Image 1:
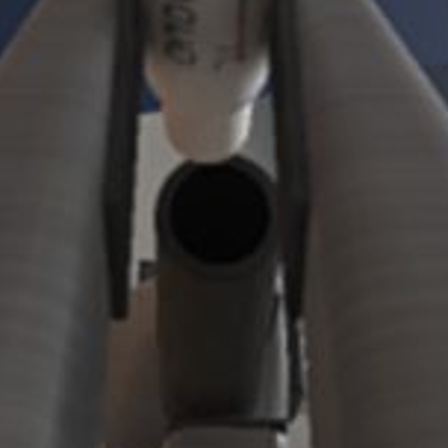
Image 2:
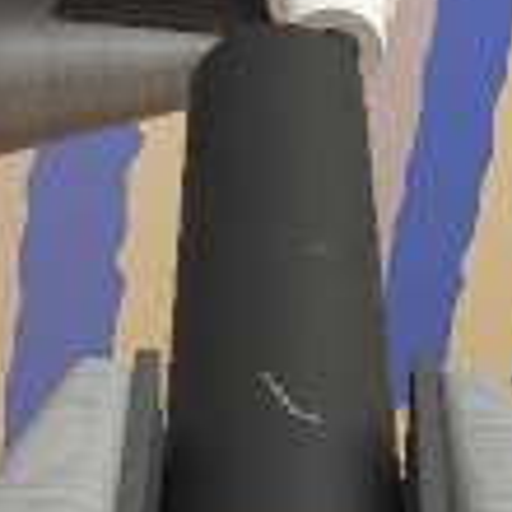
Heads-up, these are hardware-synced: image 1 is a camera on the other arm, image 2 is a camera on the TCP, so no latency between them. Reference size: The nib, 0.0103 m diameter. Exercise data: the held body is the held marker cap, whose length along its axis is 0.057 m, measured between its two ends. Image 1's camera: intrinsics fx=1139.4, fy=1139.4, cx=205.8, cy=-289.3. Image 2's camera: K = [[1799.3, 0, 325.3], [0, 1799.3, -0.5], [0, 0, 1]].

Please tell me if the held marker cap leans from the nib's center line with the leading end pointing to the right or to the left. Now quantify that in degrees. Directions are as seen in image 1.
right, 1.1°
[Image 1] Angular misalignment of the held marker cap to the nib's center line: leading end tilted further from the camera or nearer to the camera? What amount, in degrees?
nearer, 1.8°
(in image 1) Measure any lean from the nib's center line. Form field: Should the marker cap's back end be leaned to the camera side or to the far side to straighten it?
The back end should be leaned 1.8° to the camera side.
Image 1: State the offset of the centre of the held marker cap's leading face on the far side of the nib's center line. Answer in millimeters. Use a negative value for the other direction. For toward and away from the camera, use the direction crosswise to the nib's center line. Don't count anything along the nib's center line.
-5
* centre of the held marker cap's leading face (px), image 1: (219, 213)
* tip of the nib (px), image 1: (206, 156)
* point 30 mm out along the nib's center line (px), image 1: (206, 272)
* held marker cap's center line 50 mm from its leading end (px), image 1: (210, 369)
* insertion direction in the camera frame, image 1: [0.00, -0.76, -0.65]
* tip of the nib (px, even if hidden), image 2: (332, 93)
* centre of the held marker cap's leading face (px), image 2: (276, 97)
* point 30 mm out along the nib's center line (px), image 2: (333, 302)
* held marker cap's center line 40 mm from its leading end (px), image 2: (280, 419)
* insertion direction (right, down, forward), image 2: [0.00, -0.46, 0.89]
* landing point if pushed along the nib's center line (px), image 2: (277, 76)
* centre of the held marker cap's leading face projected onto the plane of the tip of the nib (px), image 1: (220, 197)
